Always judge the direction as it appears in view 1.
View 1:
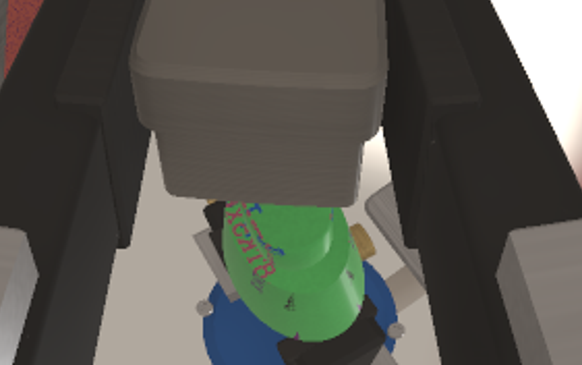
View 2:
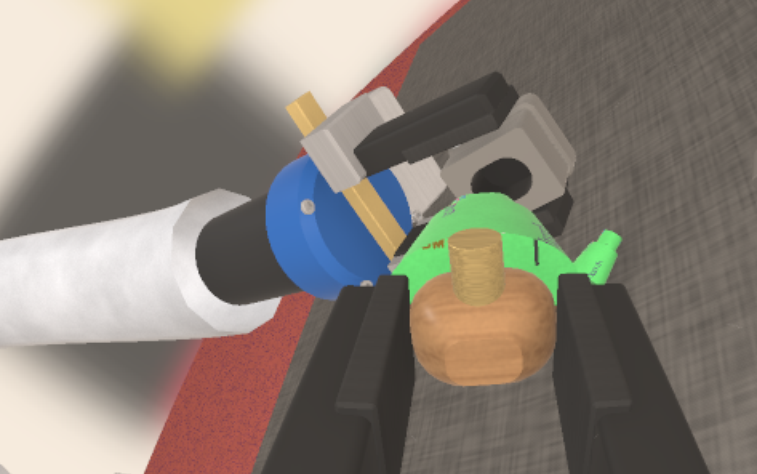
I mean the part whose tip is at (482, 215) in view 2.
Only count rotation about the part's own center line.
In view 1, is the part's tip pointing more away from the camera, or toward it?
Toward

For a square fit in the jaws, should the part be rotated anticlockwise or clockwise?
Anticlockwise
